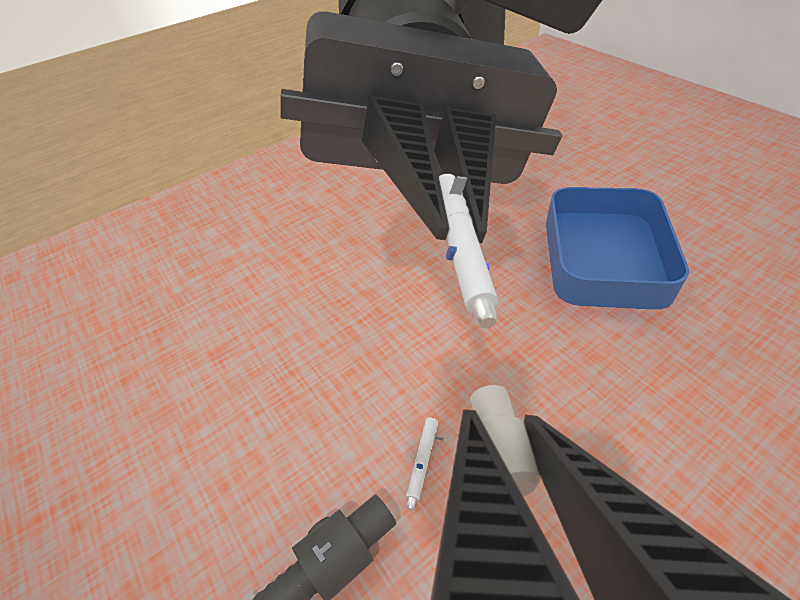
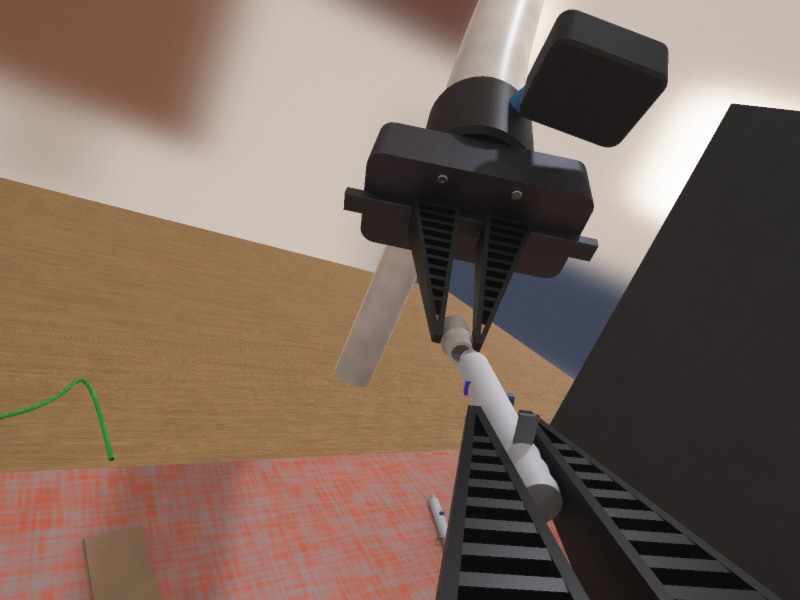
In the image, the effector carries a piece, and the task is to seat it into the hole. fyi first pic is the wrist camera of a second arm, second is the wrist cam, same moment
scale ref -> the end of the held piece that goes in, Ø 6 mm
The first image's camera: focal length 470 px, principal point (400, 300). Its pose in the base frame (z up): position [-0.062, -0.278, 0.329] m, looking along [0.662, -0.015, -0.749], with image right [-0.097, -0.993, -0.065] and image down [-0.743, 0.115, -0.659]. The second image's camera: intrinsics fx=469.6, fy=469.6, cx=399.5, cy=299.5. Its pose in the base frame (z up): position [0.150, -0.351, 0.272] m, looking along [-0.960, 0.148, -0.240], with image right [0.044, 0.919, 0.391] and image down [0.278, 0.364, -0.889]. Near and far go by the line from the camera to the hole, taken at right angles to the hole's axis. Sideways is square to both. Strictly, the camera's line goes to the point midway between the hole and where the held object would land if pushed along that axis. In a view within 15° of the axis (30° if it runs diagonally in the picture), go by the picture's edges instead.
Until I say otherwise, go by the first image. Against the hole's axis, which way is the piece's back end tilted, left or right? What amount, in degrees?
0°
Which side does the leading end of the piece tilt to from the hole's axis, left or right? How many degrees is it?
0°
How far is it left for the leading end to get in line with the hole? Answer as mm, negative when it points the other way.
5
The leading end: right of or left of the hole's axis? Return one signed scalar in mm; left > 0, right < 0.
-5
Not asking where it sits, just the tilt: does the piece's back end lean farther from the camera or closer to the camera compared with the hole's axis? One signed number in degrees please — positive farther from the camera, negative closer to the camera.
-2
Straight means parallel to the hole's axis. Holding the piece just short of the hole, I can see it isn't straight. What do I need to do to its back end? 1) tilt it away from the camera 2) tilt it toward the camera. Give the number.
1
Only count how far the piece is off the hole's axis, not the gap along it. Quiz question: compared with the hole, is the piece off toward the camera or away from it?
Toward it
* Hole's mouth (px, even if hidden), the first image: (489, 395)
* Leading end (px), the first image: (487, 323)
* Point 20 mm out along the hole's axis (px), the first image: (472, 334)
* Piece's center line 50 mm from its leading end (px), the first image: (453, 210)
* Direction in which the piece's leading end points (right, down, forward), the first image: [0.11, 0.73, -0.67]
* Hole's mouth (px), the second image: (460, 353)
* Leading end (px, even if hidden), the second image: (468, 356)
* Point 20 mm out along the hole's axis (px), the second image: (470, 380)
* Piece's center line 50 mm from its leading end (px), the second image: (513, 453)
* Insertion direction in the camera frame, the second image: [-0.03, -0.32, 0.95]
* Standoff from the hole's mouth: 18 mm
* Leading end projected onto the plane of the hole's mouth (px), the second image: (460, 334)
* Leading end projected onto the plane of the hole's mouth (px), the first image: (504, 379)
